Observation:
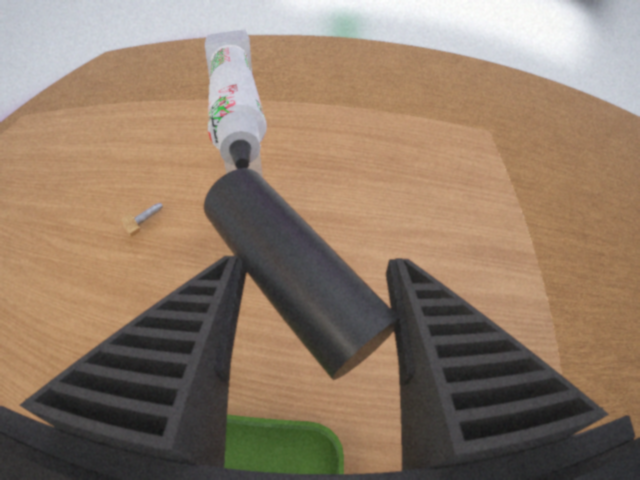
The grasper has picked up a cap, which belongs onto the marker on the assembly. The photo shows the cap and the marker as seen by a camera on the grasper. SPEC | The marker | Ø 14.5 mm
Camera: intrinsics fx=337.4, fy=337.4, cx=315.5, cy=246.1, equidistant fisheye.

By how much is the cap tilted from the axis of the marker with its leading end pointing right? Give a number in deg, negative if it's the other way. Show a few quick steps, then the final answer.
Leading end at (233, 196)
50 mm back along its center line: (357, 339)
If it were straight, that would be at (260, 373)
The difference has a component of 106.3 px right
At about 5.2 px/mm, that's 106.3 / 5.2 = 20.4 mm
Its tail end leans asin(20.4 / 50) = 24° that way, so its leading end points left
Answer: -24

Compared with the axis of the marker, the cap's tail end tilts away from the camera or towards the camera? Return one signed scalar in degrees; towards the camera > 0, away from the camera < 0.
-5

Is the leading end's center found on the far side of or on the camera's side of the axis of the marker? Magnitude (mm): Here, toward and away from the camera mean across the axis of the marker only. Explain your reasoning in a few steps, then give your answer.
Leading end at (233, 196), marker at (242, 164)
Gap along the axis ≈ 12.0 mm
Pushed straight on, it lands at (231, 171)
Its miss has a component of 5.9 px away from the camera
Scale that way ≈ 2.76 px/mm
Offset = 5.9 / 2.76 = 2.1 mm
Answer: far side, 2.1 mm

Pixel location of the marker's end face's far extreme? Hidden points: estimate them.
(242, 170)

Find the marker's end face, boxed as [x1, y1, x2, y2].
[235, 158, 249, 170]

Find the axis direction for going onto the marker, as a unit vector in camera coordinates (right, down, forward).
[-0.25, -0.73, 0.64]
